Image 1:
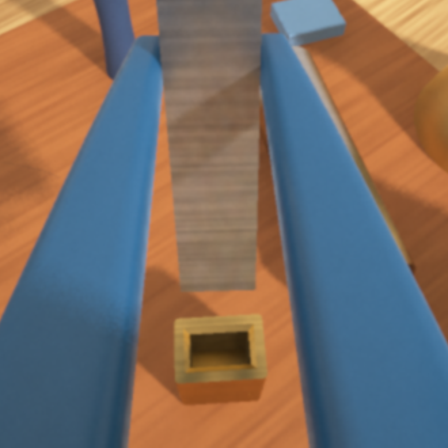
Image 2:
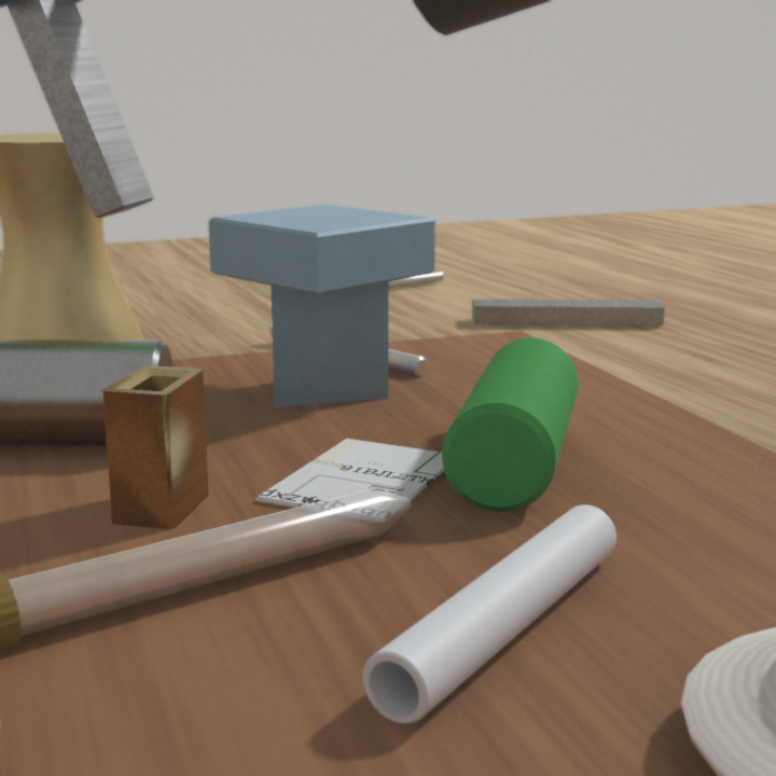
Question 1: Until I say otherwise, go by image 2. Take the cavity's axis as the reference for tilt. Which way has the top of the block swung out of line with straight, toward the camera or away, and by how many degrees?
Away from the camera, 9°
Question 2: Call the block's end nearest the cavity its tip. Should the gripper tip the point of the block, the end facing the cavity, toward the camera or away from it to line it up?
Away from it
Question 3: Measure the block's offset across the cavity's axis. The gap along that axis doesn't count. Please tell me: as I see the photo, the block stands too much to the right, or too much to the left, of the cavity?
Too much to the left
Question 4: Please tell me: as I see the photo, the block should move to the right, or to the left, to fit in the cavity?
To the right
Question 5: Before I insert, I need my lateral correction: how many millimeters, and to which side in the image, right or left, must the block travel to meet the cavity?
4.0 mm, right
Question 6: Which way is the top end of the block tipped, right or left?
It's tipped left.
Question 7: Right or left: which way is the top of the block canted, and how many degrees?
Left, 19 degrees
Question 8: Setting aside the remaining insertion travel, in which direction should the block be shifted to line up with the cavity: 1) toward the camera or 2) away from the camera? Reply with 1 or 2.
1
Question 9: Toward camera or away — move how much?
1.7 mm toward the camera.
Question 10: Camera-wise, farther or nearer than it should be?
Farther
